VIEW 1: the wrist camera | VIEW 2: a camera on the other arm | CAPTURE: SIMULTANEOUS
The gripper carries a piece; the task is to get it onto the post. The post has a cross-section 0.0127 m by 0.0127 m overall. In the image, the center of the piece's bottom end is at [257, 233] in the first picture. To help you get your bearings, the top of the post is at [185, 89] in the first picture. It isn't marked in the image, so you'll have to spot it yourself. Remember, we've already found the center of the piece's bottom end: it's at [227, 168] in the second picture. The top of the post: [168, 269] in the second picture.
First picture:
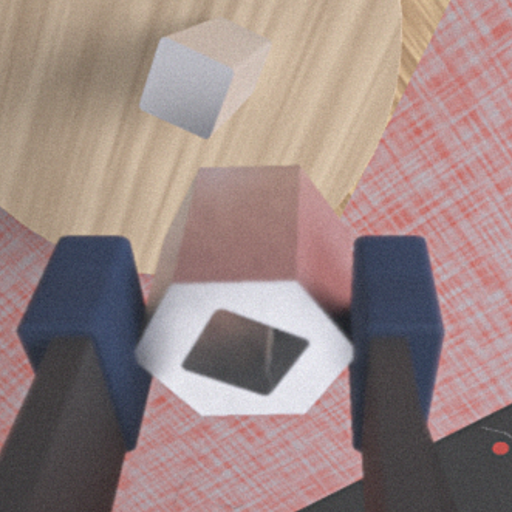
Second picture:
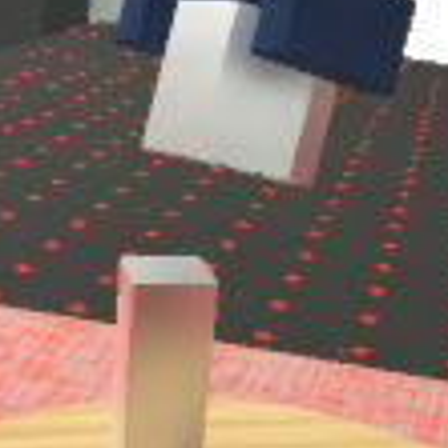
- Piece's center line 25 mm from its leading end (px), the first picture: [244, 353]
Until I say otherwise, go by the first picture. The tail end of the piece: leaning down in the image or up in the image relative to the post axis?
Down
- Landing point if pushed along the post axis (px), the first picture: [268, 209]
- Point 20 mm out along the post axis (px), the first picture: [144, 117]
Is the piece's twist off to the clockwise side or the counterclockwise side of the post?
clockwise
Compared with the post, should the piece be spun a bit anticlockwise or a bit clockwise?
anticlockwise
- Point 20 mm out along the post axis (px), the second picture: [178, 139]
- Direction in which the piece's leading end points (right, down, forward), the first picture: [0.00, -0.65, 0.76]
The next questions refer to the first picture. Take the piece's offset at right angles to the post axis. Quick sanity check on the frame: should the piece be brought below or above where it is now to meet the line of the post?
Above
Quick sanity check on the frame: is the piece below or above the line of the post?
Below
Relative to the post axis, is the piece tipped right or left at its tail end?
Right
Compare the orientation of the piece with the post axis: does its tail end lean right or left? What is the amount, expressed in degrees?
Right, 6°
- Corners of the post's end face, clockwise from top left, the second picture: [119, 256], [200, 256], [219, 283], [133, 284]
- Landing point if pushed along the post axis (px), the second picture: [221, 231]
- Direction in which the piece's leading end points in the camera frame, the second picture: [-0.24, 0.96, 0.17]
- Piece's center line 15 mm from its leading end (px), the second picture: [249, 80]
